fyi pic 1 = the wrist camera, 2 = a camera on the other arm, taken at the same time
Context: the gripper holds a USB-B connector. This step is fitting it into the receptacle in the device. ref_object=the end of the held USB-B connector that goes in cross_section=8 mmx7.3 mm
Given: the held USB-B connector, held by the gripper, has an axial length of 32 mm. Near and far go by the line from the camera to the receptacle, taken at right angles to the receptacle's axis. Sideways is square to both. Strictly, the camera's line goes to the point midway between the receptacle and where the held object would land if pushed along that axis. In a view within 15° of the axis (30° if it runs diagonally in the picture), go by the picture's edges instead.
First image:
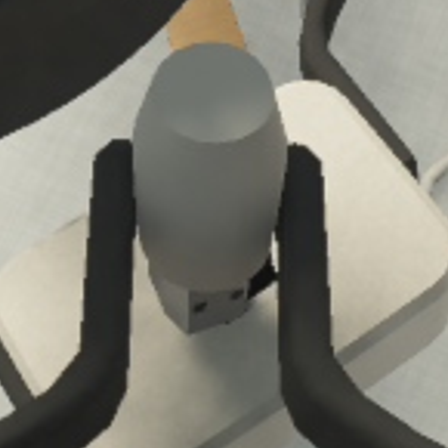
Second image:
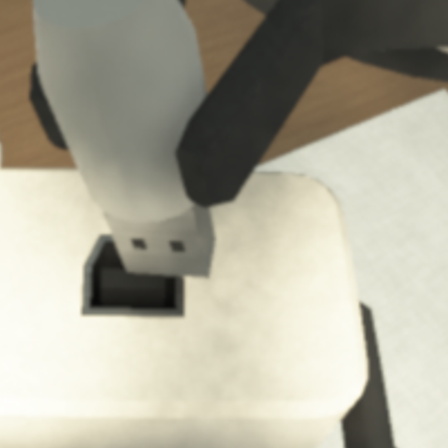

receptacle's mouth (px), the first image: (230, 267)
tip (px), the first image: (201, 294)
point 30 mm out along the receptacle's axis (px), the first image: (177, 124)
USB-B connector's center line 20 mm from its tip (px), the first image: (207, 183)
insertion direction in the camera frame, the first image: [0.14, 0.46, 0.88]
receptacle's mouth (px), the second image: (133, 274)
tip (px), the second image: (174, 243)
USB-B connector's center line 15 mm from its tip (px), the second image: (145, 146)
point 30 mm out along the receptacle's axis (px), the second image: (137, 50)
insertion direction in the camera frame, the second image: [0.01, 0.48, 0.87]
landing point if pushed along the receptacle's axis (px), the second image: (173, 260)
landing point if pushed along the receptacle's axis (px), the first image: (206, 304)

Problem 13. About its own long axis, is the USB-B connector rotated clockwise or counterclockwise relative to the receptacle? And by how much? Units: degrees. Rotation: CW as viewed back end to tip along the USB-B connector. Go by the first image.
11.0° clockwise

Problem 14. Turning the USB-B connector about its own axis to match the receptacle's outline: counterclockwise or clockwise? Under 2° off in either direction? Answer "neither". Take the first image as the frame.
counterclockwise

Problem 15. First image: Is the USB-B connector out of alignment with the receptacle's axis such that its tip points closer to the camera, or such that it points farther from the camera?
closer

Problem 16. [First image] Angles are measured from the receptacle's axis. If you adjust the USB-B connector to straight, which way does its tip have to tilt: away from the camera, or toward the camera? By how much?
Away from the camera, 2.6 degrees

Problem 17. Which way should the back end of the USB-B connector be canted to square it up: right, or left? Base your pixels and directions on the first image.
It should be canted left.

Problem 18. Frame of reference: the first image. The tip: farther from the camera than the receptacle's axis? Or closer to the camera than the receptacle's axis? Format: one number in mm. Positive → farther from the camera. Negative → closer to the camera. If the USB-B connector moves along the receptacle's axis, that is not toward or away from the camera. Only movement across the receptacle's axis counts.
-2.5
